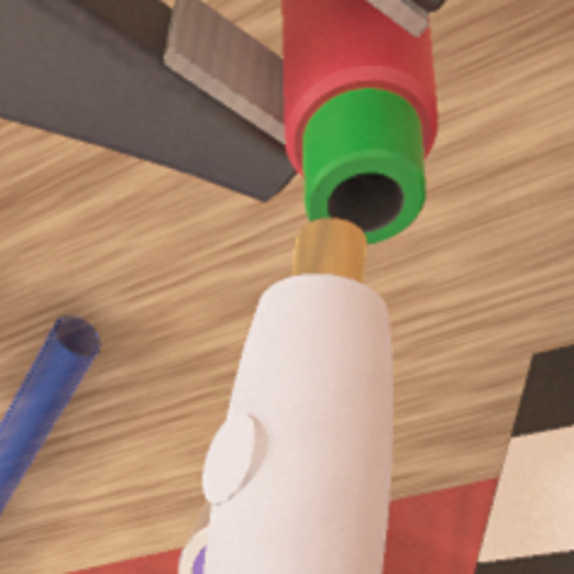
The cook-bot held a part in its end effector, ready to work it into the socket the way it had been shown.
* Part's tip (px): [331, 239]
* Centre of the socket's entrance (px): [365, 203]
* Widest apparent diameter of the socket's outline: 75 px
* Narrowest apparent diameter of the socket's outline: 57 px
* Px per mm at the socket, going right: 11.9
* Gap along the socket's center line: 9.9 mm
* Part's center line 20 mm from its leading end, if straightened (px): [341, 458]
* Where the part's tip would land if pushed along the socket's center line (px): [327, 144]
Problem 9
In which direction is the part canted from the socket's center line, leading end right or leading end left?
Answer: Right
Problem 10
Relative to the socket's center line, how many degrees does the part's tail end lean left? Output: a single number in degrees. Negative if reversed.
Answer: 9
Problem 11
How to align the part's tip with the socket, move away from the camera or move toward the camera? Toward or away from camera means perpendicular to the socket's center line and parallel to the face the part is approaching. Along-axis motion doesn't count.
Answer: Away
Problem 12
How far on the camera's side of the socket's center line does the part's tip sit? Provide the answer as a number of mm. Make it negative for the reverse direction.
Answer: 6.6
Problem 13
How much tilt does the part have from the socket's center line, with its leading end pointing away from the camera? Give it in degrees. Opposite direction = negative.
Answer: -9
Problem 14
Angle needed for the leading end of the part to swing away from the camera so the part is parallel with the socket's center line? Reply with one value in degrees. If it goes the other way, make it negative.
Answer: 9
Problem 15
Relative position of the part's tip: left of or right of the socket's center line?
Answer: Left
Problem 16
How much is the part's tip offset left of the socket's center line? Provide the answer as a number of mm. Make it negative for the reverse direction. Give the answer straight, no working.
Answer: 2.9
